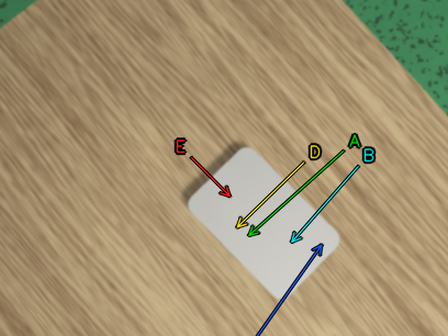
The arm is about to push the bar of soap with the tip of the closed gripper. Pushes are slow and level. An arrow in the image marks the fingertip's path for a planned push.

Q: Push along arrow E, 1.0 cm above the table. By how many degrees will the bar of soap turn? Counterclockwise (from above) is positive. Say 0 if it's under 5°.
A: 0
